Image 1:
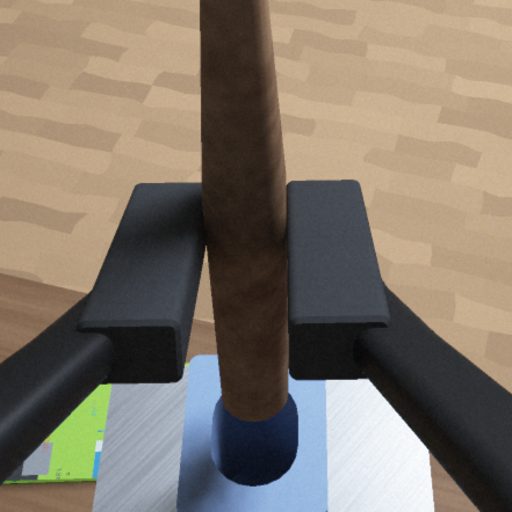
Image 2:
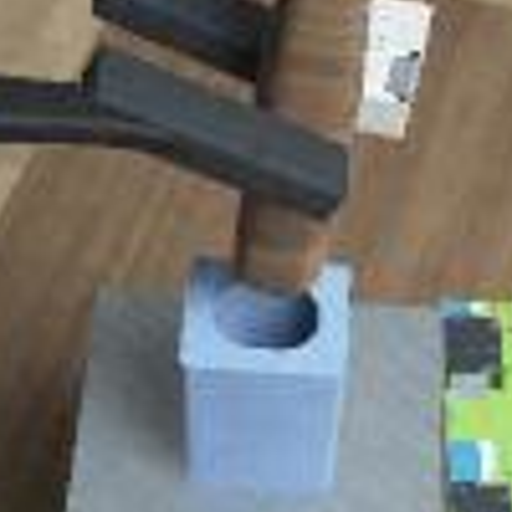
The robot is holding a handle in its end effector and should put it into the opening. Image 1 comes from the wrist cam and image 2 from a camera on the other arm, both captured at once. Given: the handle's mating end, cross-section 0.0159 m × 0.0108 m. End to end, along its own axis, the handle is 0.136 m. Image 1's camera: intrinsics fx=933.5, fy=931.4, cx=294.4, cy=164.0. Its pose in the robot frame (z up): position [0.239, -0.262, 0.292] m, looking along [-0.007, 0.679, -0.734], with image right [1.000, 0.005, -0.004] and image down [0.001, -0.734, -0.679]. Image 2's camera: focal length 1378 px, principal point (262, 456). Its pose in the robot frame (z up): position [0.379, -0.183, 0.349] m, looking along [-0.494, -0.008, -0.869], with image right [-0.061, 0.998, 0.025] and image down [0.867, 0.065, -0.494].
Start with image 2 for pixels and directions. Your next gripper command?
Tilt the handle's tail end 4° left, pivoting on its bottom. Then guide it straight in.
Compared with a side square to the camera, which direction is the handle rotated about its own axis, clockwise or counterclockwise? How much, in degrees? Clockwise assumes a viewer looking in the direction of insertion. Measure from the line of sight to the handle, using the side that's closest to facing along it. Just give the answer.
Counterclockwise, 5°
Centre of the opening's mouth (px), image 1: (254, 430)
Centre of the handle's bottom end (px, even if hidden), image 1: (256, 392)
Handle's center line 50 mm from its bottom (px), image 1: (243, 174)
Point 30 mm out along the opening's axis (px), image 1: (247, 336)
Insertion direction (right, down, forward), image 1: [0.00, 0.68, 0.73]
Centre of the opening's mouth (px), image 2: (266, 315)
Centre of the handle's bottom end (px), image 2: (274, 280)
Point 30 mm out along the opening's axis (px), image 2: (271, 209)
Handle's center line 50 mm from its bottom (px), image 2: (311, 75)
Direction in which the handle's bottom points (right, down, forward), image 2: [-0.10, 0.49, 0.87]
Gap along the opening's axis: 11 mm
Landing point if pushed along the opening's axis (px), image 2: (272, 318)
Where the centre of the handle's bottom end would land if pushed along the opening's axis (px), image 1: (258, 424)
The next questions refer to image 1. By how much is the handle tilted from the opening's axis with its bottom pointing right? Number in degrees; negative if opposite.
0
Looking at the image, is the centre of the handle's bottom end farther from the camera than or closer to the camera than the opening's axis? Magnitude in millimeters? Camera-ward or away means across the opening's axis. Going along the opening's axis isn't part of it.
Farther, 1 mm
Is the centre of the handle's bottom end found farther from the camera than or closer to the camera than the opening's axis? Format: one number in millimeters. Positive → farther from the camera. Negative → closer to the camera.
1
